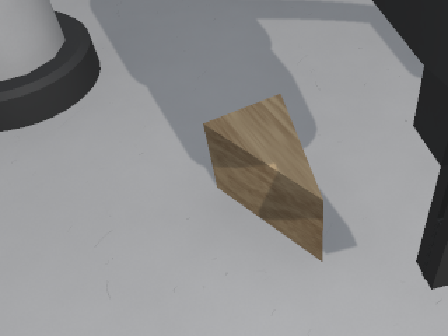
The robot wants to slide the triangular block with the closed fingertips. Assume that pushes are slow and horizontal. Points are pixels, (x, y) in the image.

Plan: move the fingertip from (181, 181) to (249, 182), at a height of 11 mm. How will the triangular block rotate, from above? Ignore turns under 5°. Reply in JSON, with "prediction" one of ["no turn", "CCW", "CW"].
{"prediction": "CW"}
